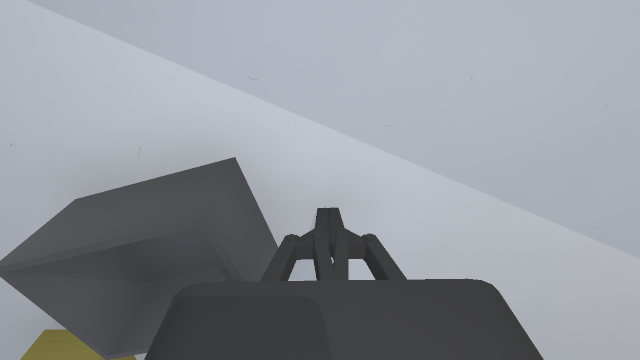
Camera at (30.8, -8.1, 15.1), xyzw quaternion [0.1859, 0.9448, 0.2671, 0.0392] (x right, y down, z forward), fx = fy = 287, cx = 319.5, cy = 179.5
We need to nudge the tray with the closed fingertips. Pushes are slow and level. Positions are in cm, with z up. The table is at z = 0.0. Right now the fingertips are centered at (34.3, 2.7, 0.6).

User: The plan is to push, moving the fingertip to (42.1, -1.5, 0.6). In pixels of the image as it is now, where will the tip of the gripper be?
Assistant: (183, 204)

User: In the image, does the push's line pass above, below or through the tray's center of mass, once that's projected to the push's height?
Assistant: Above it

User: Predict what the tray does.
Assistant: It slides, and turns counterclockwise by about 30° (seen from above).
